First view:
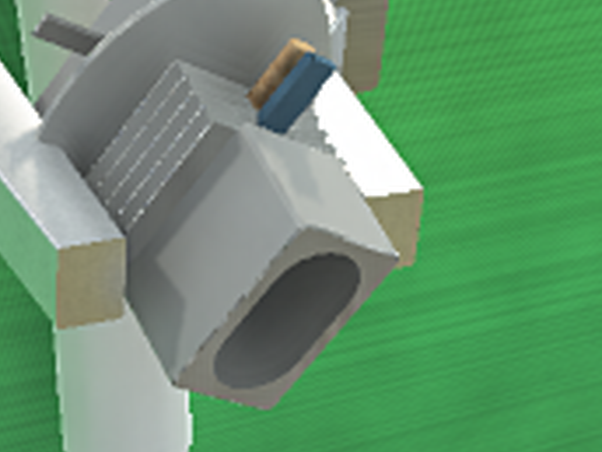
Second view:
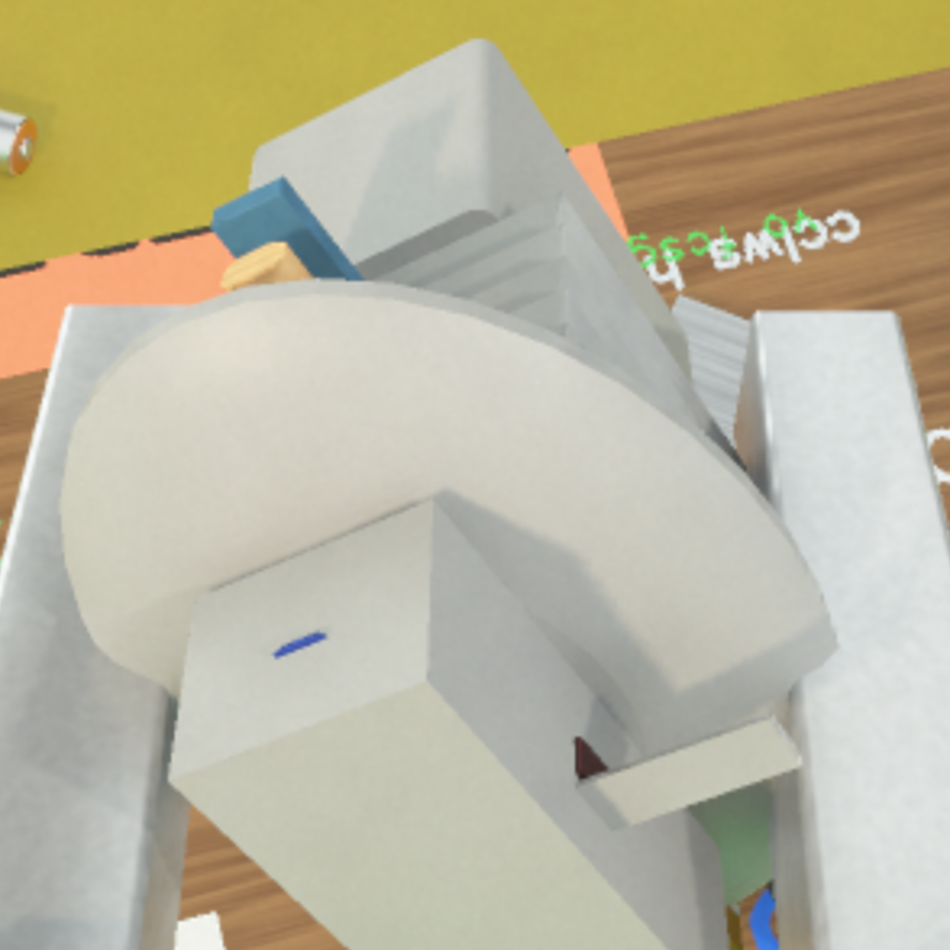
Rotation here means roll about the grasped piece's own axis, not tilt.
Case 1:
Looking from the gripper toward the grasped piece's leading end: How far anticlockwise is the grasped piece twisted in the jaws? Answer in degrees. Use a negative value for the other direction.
30
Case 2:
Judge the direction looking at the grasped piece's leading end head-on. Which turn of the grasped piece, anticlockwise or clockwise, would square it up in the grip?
Anticlockwise
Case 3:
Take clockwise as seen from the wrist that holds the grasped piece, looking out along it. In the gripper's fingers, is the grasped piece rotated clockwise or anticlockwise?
Anticlockwise
